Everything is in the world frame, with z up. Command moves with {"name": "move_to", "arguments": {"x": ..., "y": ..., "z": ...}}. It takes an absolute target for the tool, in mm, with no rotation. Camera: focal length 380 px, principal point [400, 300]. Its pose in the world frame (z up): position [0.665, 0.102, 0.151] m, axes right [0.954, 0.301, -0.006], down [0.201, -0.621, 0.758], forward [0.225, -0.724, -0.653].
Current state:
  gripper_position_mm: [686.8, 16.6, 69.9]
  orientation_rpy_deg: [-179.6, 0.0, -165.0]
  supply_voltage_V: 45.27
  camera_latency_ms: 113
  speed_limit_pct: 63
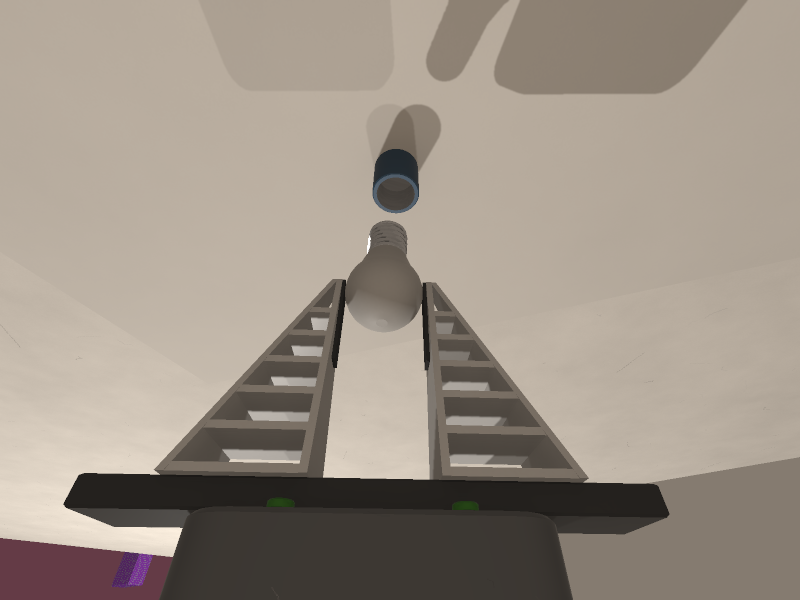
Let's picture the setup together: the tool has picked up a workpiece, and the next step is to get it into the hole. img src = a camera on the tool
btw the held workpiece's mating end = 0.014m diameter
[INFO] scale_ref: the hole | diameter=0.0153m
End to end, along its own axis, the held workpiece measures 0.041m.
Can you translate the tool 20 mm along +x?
{"name": "move_to", "arguments": {"x": 706.8, "y": 16.6, "z": 69.9}}
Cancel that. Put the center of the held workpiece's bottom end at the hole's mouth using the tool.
{"name": "move_to", "arguments": {"x": 688.9, "y": 18.0, "z": 45.3}}
